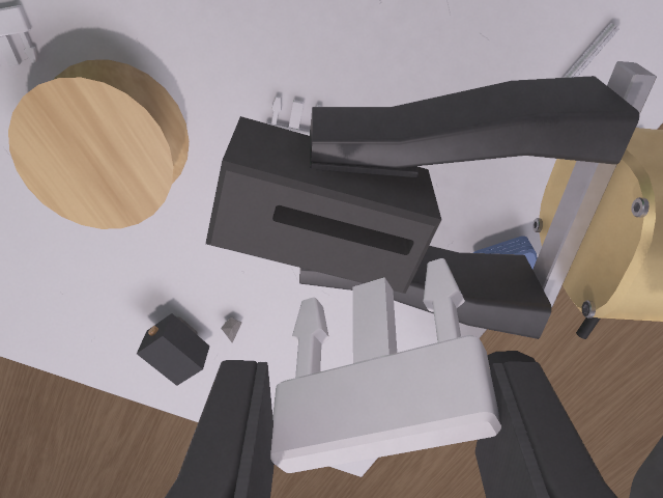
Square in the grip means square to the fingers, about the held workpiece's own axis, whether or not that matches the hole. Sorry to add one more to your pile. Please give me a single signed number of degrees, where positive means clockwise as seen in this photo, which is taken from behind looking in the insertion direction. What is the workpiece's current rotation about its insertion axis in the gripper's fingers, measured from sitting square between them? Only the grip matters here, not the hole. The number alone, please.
-26
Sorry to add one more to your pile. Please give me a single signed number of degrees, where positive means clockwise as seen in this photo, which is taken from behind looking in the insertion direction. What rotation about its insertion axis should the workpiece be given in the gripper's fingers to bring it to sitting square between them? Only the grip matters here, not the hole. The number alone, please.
26
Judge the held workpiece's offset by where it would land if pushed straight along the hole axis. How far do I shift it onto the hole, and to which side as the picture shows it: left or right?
6.2 mm to the left
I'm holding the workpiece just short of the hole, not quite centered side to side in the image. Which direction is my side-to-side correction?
Leftward.
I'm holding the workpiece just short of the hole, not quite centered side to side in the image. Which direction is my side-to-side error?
Rightward.
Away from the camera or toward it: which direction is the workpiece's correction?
Away from the camera.
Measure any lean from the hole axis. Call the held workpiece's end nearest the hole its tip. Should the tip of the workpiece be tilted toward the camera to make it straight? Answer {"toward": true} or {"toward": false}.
{"toward": false}
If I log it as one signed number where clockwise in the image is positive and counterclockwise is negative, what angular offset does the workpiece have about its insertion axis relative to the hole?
-43°
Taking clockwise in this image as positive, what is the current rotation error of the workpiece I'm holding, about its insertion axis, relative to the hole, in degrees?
-43°
